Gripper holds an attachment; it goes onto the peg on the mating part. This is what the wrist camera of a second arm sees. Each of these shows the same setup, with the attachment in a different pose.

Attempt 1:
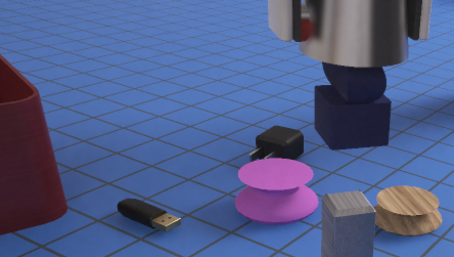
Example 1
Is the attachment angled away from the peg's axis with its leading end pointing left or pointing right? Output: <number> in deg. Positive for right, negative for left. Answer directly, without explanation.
0.0
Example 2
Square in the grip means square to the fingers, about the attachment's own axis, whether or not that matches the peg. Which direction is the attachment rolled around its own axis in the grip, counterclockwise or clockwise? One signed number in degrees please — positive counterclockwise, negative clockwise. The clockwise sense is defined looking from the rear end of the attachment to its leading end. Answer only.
0.0
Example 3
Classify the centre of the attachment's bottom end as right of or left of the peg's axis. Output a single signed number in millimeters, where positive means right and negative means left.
0.0

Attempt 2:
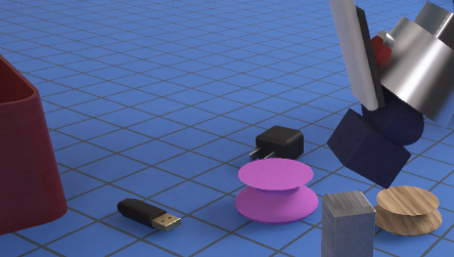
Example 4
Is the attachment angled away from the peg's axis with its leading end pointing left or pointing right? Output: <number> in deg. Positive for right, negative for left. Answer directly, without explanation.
-31.3
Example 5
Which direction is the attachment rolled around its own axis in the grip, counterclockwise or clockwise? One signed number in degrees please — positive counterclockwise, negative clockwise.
0.0
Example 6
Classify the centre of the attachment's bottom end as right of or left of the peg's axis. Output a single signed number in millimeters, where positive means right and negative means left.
2.6

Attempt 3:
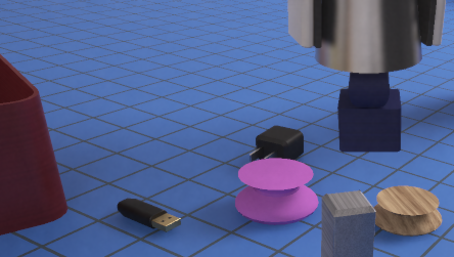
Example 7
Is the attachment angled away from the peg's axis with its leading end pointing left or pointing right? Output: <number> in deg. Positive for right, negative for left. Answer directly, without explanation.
3.9
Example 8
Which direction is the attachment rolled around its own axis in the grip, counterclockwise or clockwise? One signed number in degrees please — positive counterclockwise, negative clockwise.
-20.6
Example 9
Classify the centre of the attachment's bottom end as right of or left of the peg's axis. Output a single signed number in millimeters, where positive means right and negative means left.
7.6

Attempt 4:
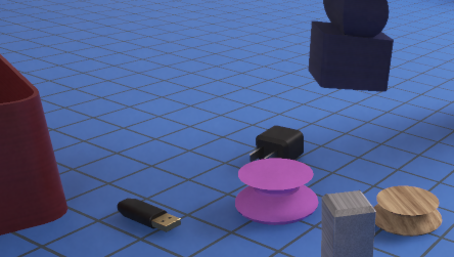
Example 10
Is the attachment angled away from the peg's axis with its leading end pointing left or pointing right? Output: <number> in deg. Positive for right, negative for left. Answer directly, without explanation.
-3.9
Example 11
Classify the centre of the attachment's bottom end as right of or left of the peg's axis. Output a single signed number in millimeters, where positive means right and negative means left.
-2.1

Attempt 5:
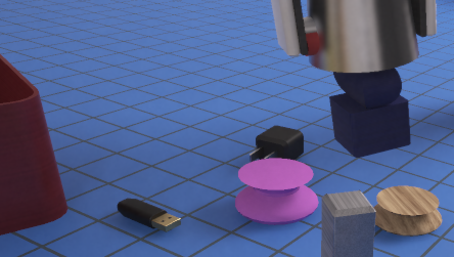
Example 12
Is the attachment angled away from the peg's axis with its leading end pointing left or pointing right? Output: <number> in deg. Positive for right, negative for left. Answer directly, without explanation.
8.2
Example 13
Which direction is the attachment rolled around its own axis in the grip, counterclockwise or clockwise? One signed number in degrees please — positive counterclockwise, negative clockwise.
5.6
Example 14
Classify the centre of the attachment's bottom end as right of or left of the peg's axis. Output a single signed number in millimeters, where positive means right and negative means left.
8.1

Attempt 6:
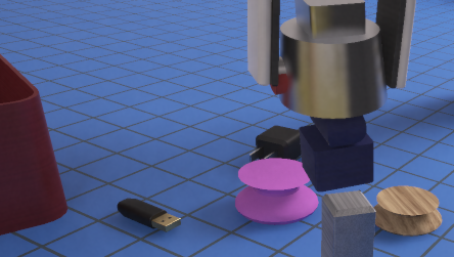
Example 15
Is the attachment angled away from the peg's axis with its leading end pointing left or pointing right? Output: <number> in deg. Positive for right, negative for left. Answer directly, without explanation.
3.6
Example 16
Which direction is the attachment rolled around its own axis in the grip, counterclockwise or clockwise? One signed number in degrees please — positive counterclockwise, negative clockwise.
0.3
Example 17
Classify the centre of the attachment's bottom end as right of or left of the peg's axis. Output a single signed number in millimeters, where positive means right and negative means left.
-4.7

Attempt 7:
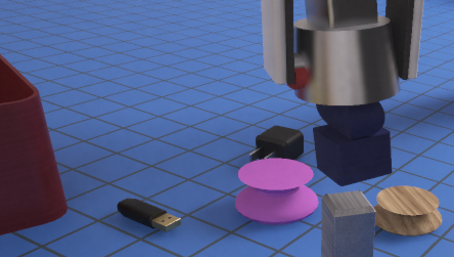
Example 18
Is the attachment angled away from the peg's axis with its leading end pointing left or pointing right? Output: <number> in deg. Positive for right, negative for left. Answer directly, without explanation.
6.5
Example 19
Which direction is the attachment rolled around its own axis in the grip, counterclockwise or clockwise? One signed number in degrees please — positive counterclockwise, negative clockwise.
7.6
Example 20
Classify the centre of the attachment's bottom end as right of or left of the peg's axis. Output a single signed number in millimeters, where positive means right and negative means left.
1.8

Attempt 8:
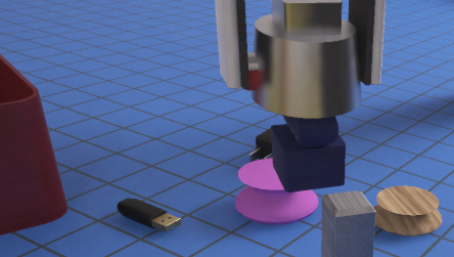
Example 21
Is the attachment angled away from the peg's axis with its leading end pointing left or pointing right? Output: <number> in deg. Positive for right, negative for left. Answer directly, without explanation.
0.4
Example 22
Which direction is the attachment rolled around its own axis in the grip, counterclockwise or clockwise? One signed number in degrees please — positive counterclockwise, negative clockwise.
0.1
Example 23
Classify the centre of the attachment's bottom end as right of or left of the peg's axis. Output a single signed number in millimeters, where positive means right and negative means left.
-15.9
